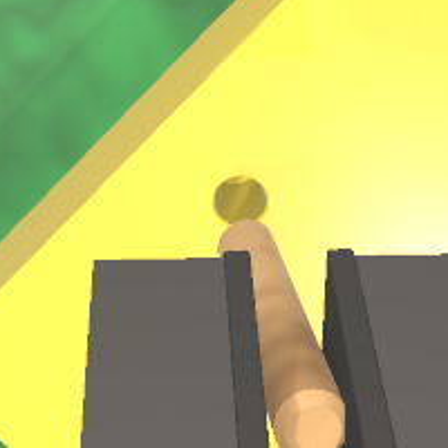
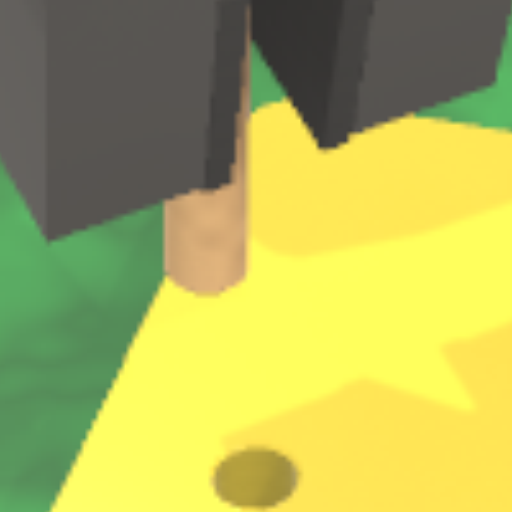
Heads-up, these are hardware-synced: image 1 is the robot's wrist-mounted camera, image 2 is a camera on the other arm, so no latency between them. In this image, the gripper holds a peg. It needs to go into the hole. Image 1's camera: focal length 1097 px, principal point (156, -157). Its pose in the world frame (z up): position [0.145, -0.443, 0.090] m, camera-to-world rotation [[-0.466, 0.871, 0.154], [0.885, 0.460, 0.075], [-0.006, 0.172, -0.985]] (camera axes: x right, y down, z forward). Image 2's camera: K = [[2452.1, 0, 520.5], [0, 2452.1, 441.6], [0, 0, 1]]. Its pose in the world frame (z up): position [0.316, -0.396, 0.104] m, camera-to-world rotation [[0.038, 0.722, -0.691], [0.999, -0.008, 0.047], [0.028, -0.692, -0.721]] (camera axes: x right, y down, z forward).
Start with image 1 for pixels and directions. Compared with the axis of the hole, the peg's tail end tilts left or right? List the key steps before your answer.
Tip at (244, 243)
20 mm back along its center line: (287, 359)
If it were straight, that would be at (263, 375)
The difference has a component of 26.4 px right
At about 12.45 px/mm, that's 26.4 / 12.45 = 2.1 mm
Its tail end leans asin(2.1 / 20) = 6° that way, so its tip points left
Final answer: Right

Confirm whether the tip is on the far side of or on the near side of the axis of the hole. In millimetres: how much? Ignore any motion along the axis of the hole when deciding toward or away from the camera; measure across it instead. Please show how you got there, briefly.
Image 1: tip at (244, 243), hole at (240, 202)
Image 2: tip at (206, 276), hole at (255, 475)
Let g be the gap along the axis, d the offset away from image 1's camera, and s the offset to the right in image 1
s ≈ -0.1 mm
In image 1 it looks 3.9 mm out along the axis: 0.47 g + 0.88 d = 3.9
In image 2 it looks 13.8 mm out along the axis: 0.68 g - 0.63 d + 0.37 s = 13.8
Solving: g = 16.4 mm, d = -4.3 mm
Final answer: 4.3 mm to the near side

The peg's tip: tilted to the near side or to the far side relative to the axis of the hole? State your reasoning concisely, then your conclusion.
If it were straight, the peg would be seen about 30° from end-on
It's seen about 28° from end-on
Its tail end leans 30 - 28 = 2° to the near side, so its tip points to the far side
Final answer: Far side
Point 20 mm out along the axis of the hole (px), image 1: (254, 305)
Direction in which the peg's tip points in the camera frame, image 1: [-0.09, -0.11, 0.99]
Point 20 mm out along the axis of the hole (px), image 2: (239, 269)
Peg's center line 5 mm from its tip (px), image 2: (206, 216)
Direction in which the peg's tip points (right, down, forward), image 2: [-0.08, 0.76, 0.64]
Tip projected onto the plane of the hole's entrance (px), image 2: (220, 441)
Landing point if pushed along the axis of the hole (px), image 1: (234, 167)
